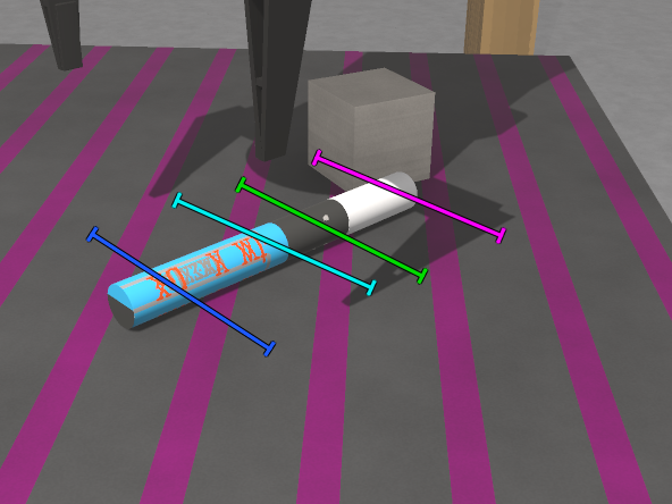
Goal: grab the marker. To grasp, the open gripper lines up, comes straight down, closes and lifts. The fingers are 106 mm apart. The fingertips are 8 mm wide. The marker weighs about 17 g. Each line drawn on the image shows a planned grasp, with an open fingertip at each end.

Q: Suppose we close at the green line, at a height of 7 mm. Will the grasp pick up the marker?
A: Yes.
